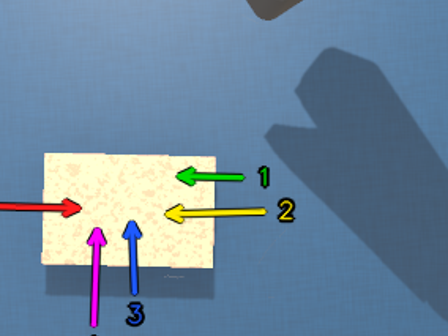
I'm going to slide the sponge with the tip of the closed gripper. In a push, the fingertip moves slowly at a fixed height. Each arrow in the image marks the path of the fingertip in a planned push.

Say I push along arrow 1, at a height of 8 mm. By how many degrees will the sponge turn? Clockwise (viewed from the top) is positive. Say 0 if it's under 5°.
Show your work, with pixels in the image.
The push goes from (241, 177) to (179, 176).
In the image, it goes mostly left.
The center of mass is at (129, 208).
The push's line passes above the center of mass.
Pushing left, above the center of mass, turns it counterclockwise.
Answer: -10
